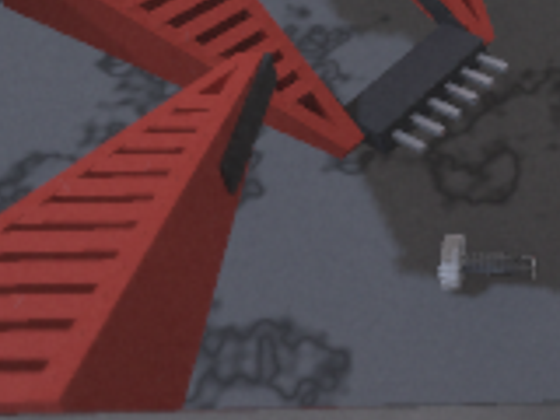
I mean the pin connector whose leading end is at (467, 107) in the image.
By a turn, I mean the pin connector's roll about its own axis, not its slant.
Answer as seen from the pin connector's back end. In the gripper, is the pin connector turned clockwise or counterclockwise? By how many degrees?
Clockwise, 4 degrees
